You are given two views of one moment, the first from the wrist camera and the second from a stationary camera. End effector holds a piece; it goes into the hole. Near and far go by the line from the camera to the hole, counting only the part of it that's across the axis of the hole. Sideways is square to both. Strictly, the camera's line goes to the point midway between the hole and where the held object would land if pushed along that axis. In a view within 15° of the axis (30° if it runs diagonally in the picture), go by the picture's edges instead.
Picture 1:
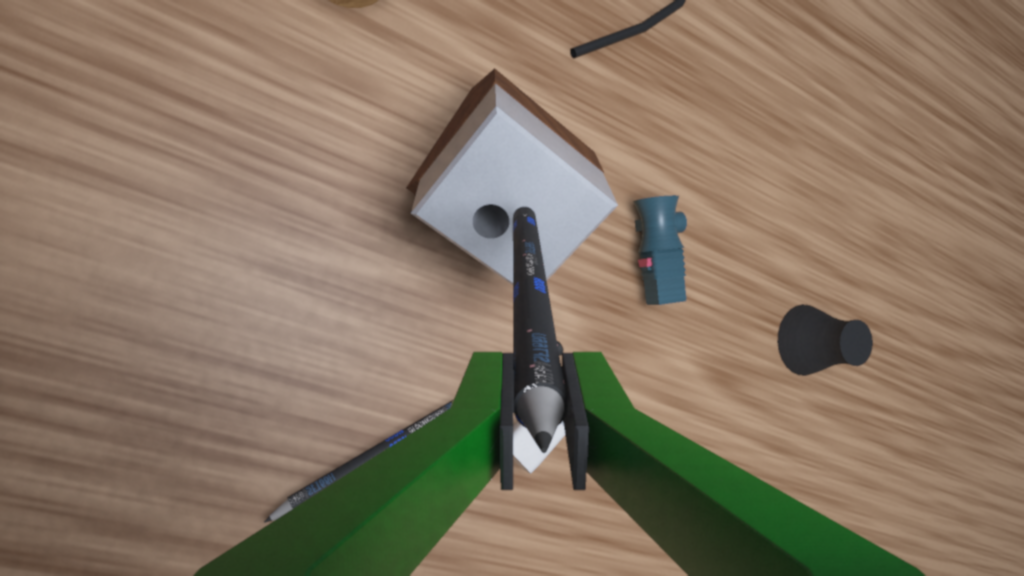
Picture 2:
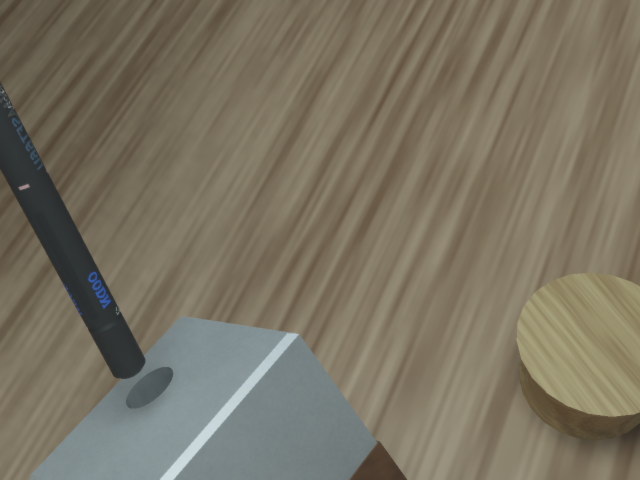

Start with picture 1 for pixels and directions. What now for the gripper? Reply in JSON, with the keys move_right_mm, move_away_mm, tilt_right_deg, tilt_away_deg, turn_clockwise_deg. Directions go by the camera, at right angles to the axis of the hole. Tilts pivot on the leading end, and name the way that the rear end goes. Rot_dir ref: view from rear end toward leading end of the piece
{"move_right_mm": -11.4, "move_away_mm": 6.0, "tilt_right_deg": 1, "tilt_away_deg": 11, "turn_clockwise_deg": 0}
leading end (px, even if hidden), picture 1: (524,217)
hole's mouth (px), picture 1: (491,221)
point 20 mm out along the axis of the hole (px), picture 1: (491,245)
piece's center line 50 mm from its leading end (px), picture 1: (527,256)
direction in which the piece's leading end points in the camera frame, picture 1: [0.00, -0.31, 0.95]
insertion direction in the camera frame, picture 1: [-0.03, -0.48, 0.88]
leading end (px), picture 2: (131,370)
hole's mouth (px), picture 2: (149,387)
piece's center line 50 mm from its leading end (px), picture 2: (24,170)
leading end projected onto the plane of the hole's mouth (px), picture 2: (163,409)
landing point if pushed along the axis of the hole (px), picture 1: (522,203)
